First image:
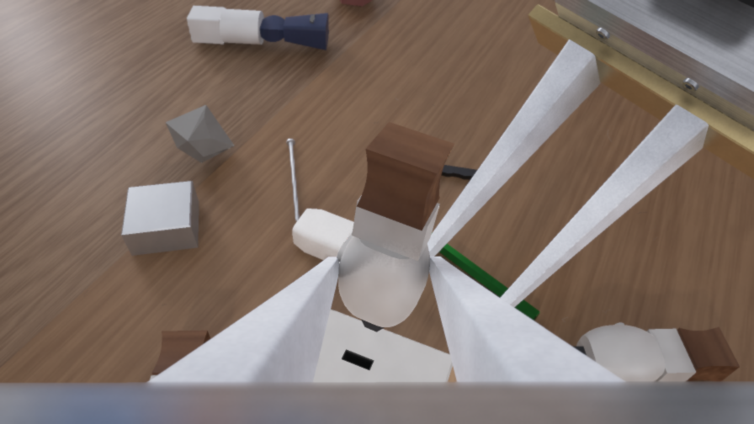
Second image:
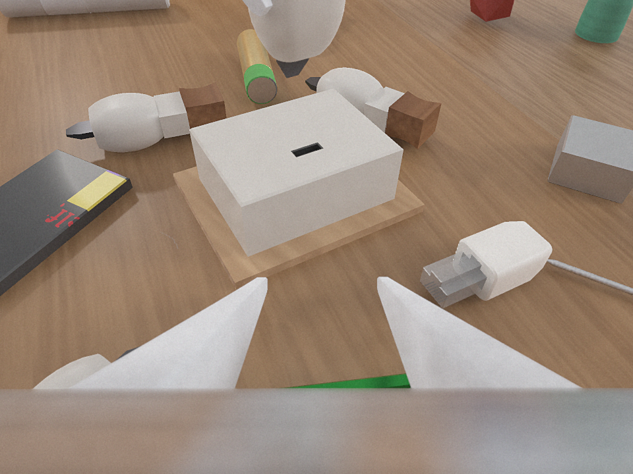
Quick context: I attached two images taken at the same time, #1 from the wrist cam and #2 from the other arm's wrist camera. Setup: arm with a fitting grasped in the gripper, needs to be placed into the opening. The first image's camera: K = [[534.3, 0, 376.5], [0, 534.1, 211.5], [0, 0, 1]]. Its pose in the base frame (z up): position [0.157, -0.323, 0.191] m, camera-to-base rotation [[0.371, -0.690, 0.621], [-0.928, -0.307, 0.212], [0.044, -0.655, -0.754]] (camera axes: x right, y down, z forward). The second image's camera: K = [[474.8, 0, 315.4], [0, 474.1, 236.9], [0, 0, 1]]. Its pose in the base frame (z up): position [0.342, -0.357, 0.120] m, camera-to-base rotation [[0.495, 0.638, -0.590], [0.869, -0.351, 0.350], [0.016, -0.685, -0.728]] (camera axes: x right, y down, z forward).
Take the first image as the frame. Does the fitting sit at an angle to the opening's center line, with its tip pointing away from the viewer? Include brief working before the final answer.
Tip at [371, 328]
50 mm back along its center line: [401, 190]
If it were straight, that would be at [379, 216]
The difference has a component of 29.4 px away from the viewer
At about 3.3 px/mm, that's 29.4 / 3.3 = 8.9 mm
Its top leans asin(8.9 / 50) = 10° that way, so its tip points toward the viewer
=> No
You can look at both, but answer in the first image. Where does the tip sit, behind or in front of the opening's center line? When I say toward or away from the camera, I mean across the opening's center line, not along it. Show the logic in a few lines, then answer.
The first image: tip at [371, 328], opening at [357, 359]
The second image: tip at [291, 75], opening at [307, 149]
Let g be the gap along the axis, d the offset away from the first image's camera, and s the offset to the right in the first image
s ≈ 3.7 mm
In the first image it looks 8.9 mm out along the axis: 0.43 g + 0.9 d - 0.02 s = 8.9
In the second image it looks 20.8 mm out along the axis: 0.81 g - 0.39 d - 0.45 s = 20.8
Solving: g = 26.5 mm, d = -2.7 mm
=> In front
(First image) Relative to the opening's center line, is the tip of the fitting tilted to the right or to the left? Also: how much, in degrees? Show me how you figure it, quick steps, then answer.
Tip at [371, 328]
50 mm back along its center line: [401, 190]
If it were straight, that would be at [379, 216]
The difference has a component of 21.4 px to the right
At about 4.45 px/mm, that's 21.4 / 4.45 = 4.8 mm
Its top leans asin(4.8 / 50) = 6° that way, so its tip points to the left
=> 6° left
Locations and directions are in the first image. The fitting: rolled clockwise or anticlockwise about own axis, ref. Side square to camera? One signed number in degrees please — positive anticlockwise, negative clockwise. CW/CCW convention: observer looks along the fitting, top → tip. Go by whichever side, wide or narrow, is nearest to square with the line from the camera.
-13
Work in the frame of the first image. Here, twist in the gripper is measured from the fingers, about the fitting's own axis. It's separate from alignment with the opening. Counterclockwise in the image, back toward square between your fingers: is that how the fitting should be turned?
Yes
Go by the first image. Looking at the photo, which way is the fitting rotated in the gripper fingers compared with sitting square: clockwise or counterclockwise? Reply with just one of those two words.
clockwise
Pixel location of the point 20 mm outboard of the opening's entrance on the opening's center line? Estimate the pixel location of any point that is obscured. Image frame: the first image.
[358, 330]
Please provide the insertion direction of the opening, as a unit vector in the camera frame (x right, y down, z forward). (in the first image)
[-0.04, 0.66, 0.75]
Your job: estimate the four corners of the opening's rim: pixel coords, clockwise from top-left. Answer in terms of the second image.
[292, 151], [317, 143], [322, 148], [296, 156]
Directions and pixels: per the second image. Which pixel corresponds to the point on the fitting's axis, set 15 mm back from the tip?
[294, 27]
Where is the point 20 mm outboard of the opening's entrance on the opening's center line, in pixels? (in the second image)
[307, 94]
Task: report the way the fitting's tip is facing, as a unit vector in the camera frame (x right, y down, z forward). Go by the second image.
[-0.09, 0.53, 0.84]
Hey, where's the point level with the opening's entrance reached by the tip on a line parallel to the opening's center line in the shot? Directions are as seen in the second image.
[293, 151]
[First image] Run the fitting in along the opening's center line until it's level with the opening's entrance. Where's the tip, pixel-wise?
[368, 368]
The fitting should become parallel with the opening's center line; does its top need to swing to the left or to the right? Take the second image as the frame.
Left
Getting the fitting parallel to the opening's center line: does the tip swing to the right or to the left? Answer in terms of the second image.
Right
